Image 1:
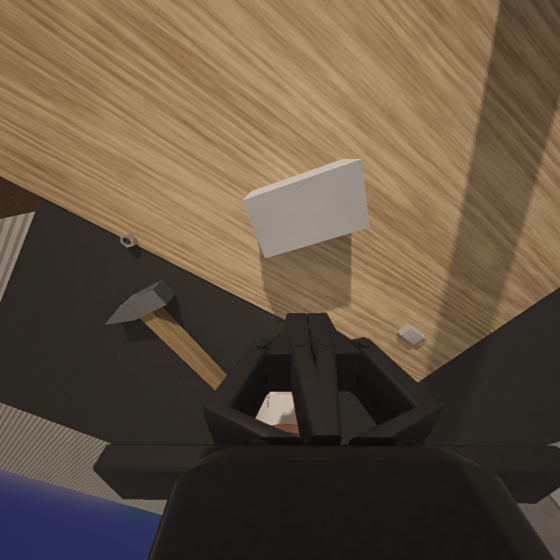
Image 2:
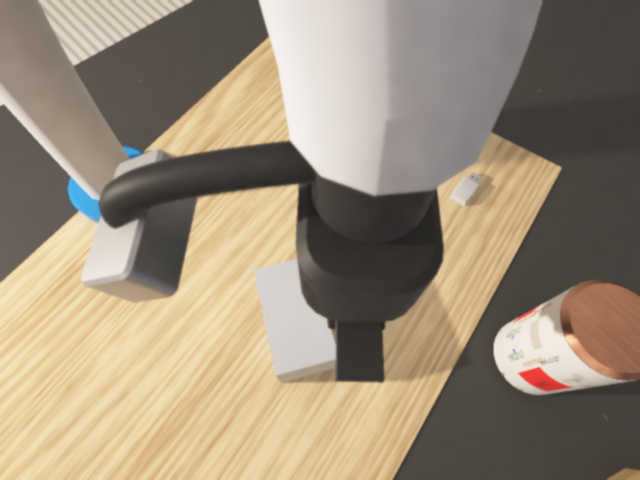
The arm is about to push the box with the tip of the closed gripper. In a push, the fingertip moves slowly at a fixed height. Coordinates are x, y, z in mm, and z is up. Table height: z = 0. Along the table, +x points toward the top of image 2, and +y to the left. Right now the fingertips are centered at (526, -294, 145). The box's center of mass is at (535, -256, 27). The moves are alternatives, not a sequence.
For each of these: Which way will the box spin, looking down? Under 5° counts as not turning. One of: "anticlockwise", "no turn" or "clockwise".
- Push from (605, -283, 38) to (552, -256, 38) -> anticlockwise
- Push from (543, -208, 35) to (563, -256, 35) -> clockwise
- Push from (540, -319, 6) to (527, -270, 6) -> clockwise
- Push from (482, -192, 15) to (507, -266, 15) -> anticlockwise
